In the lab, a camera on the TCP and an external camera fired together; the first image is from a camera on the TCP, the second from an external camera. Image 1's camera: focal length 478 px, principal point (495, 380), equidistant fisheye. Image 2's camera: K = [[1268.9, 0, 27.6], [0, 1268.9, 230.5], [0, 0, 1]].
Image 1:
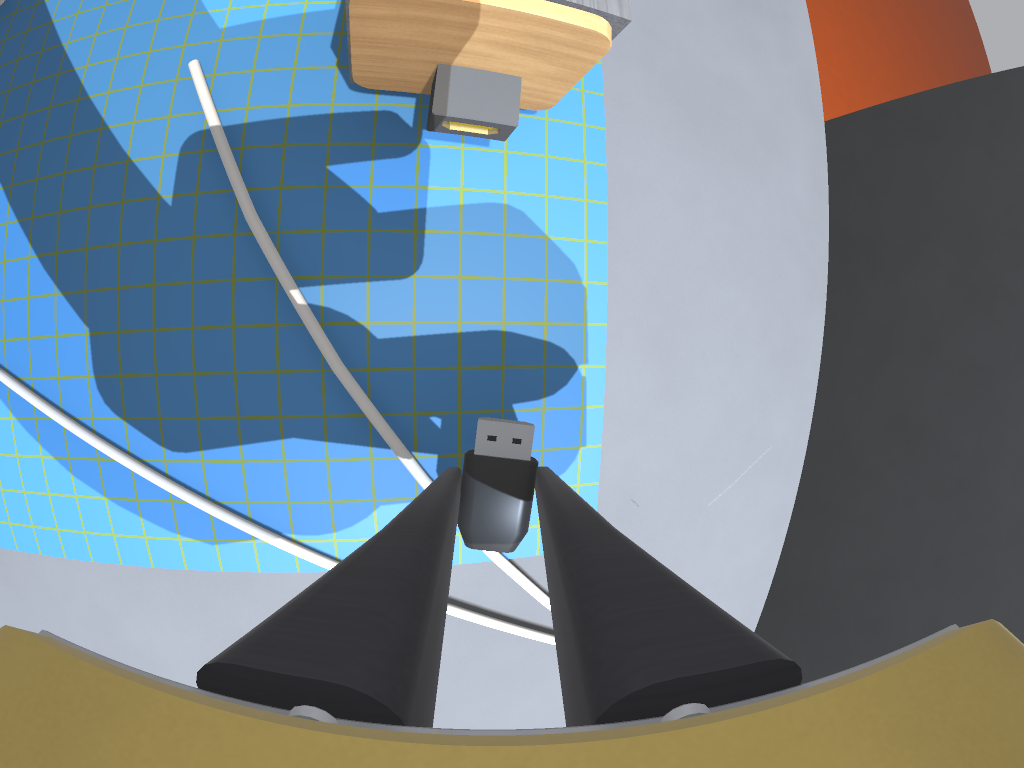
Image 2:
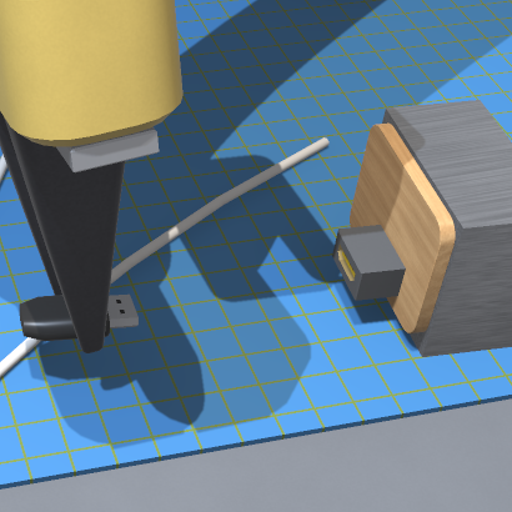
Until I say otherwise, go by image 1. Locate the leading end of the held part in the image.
(506, 421)

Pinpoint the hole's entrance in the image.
(470, 128)

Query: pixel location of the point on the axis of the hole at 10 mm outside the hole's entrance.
(467, 164)

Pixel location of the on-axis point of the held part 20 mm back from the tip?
(496, 496)

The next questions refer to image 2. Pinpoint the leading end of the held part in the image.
(134, 312)

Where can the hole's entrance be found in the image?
(346, 264)

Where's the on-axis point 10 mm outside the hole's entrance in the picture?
(316, 267)

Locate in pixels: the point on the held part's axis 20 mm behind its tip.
(69, 316)

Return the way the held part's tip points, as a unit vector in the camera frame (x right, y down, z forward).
[0.99, -0.06, 0.10]

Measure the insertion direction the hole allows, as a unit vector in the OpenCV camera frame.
[0.99, -0.10, 0.13]

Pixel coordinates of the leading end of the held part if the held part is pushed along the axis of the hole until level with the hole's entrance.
(363, 287)

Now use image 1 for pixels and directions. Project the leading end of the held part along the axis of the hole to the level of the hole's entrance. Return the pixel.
(527, 132)

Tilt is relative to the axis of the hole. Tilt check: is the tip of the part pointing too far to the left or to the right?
right

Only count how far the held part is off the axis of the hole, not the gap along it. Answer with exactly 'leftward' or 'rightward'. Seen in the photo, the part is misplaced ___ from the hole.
rightward

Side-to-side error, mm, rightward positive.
14 mm

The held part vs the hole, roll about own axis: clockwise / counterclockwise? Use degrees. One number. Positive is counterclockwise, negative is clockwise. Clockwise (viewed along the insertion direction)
+14

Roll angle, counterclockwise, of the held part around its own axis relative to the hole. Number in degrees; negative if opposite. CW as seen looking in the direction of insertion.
+14

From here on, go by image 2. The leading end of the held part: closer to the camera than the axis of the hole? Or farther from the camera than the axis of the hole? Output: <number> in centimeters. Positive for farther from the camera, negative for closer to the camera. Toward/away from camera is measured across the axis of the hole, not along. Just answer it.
-1.2
